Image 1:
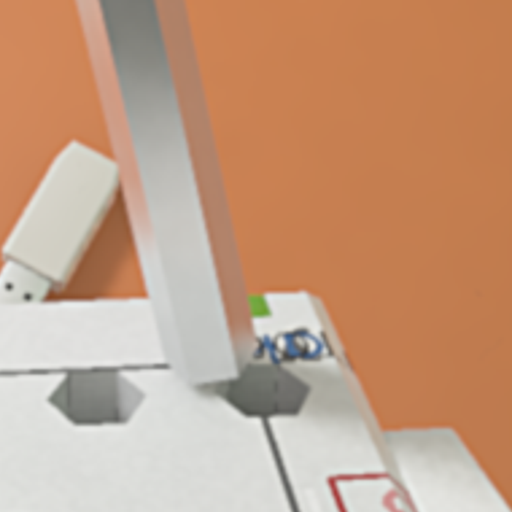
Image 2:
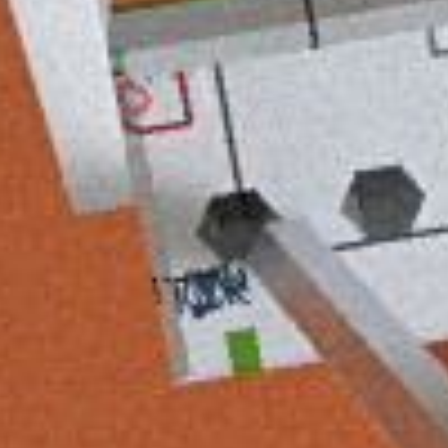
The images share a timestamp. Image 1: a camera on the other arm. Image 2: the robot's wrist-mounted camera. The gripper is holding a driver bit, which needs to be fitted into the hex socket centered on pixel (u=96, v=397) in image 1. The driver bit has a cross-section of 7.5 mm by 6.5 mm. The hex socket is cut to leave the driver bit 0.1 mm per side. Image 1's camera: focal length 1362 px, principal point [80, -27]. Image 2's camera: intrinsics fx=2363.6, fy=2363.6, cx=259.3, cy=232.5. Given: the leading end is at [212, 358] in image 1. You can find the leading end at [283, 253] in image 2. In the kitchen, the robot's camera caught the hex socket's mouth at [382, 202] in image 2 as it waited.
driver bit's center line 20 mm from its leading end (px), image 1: [163, 143]
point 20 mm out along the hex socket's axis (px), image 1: [99, 163]
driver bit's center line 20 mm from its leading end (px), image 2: [351, 330]
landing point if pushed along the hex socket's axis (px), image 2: [282, 248]
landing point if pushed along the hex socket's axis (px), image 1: [212, 370]
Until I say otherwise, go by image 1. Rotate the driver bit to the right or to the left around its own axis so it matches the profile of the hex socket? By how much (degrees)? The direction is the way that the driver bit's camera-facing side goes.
7° right
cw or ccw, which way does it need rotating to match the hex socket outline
ccw
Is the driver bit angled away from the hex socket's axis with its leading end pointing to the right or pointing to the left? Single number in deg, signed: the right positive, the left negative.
+13
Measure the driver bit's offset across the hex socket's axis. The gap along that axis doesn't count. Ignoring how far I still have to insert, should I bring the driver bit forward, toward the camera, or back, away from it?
I should bring it forward.
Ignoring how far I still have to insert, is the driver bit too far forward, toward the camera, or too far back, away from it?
It's too far back.
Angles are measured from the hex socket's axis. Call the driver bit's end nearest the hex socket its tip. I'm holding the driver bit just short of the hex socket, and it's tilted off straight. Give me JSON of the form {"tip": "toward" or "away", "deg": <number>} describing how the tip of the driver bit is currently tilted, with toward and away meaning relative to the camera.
{"tip": "away", "deg": 5}
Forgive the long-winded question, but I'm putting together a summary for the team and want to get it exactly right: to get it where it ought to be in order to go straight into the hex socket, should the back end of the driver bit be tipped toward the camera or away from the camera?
Away
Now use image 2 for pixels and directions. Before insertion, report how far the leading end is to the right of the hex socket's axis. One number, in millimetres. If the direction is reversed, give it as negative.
-10
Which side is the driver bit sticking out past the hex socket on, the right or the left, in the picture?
left
